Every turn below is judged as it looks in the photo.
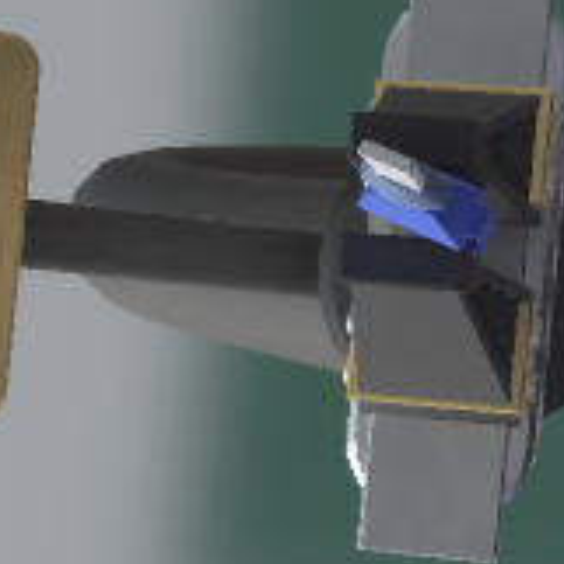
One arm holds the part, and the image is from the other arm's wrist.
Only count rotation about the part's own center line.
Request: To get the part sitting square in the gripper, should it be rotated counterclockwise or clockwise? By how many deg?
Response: Counterclockwise, 19°

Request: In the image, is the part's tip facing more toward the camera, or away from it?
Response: Toward

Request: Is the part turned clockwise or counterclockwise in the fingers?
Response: Clockwise
